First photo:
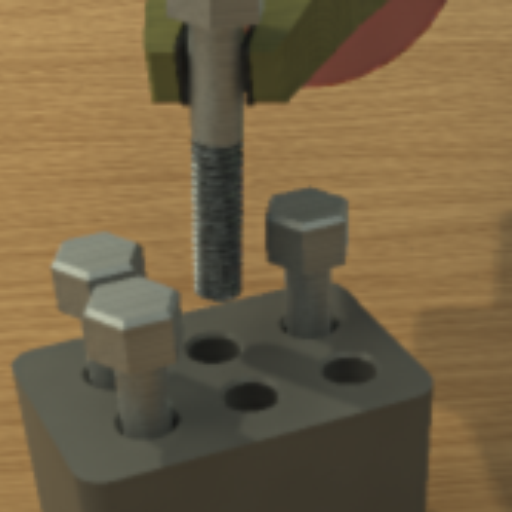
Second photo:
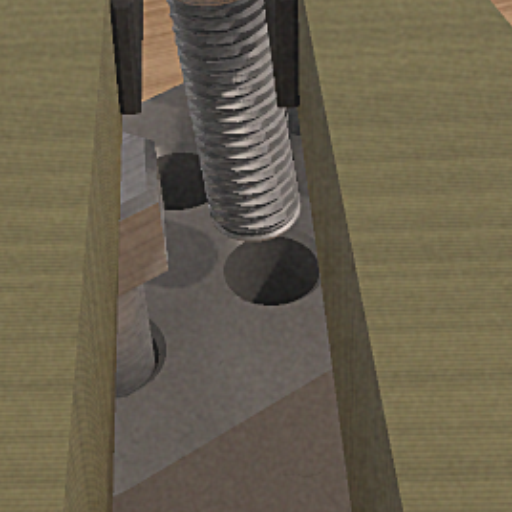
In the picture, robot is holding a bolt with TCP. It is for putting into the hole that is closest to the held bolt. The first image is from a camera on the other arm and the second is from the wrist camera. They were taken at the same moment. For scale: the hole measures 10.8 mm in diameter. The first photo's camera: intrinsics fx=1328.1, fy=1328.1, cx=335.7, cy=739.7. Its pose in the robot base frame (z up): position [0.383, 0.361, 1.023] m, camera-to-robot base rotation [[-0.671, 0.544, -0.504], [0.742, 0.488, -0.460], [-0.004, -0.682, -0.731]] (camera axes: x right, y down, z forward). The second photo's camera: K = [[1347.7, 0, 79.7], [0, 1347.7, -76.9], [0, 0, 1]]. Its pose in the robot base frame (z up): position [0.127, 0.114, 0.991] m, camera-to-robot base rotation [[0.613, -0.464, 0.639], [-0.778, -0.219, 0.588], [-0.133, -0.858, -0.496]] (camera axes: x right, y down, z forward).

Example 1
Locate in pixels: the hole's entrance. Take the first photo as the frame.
(213,347)

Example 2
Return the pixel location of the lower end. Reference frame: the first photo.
(218,290)

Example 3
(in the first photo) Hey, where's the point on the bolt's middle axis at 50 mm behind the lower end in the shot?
(216,20)

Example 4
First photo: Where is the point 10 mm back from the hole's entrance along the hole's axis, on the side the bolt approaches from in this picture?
(210,302)

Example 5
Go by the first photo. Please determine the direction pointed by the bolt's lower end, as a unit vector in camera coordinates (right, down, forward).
[-0.06, 0.69, 0.73]

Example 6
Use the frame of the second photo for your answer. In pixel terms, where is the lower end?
(255,211)

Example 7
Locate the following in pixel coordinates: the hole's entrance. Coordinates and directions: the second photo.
(270,264)

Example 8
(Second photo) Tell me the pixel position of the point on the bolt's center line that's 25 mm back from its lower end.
(222,22)

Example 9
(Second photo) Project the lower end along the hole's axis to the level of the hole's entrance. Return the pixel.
(262,284)

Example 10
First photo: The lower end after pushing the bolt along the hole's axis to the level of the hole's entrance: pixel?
(221,339)

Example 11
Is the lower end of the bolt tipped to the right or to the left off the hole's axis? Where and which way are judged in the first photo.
Left

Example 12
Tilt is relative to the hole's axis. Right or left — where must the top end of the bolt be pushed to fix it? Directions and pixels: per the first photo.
It must be pushed to the left.

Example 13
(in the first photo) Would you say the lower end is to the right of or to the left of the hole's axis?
Right

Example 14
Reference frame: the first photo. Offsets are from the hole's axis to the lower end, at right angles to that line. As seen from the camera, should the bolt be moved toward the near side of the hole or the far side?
near

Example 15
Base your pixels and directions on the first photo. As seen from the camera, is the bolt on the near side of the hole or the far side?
far
